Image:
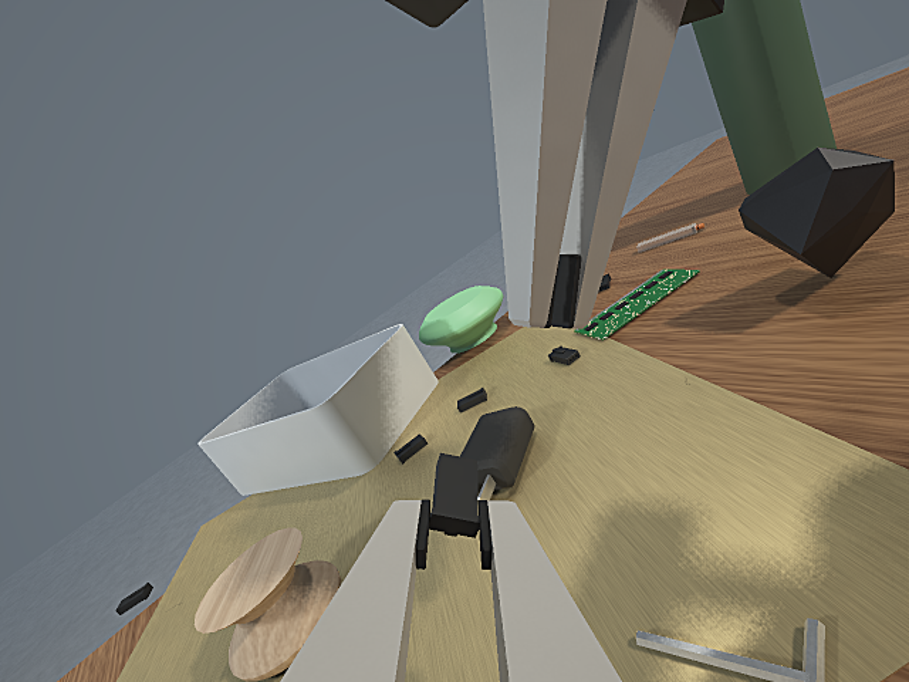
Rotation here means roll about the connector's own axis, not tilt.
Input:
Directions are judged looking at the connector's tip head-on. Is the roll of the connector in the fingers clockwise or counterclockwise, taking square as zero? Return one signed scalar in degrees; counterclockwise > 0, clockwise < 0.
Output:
13
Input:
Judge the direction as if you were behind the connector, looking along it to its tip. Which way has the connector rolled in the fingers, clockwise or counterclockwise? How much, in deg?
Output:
13° clockwise
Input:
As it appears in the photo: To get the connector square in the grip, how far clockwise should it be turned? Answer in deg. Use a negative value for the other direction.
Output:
-13
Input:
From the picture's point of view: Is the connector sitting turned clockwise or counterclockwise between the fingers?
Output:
Clockwise
